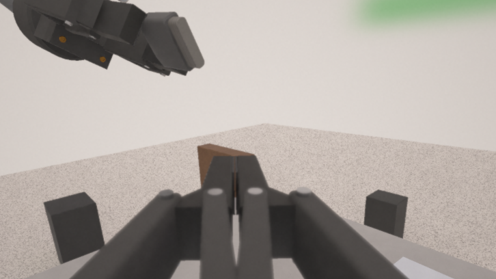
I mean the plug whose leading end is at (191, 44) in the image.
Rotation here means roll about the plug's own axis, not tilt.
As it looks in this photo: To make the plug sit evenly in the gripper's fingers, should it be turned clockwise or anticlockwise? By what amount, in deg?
31.3° anticlockwise

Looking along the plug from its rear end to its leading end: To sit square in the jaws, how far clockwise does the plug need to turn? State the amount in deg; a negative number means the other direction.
31.3

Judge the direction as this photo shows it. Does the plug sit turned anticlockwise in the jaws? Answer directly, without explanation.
No
